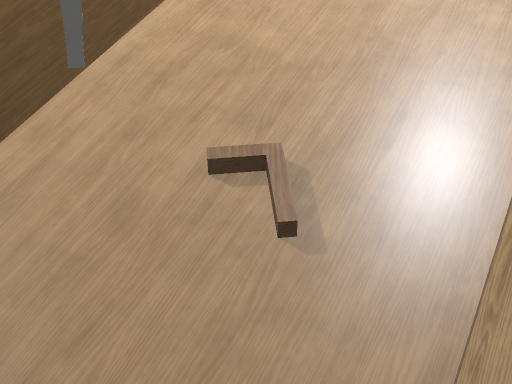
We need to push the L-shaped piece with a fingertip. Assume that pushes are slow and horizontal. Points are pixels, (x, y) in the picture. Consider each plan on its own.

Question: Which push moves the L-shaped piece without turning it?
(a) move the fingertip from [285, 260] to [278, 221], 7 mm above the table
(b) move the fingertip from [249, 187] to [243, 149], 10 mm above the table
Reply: (a)

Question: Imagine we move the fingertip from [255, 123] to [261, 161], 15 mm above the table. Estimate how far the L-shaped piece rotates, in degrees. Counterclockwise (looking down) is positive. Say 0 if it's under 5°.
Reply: 0

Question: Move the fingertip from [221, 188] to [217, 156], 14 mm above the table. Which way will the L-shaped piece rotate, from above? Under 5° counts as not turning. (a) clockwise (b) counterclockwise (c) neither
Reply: a
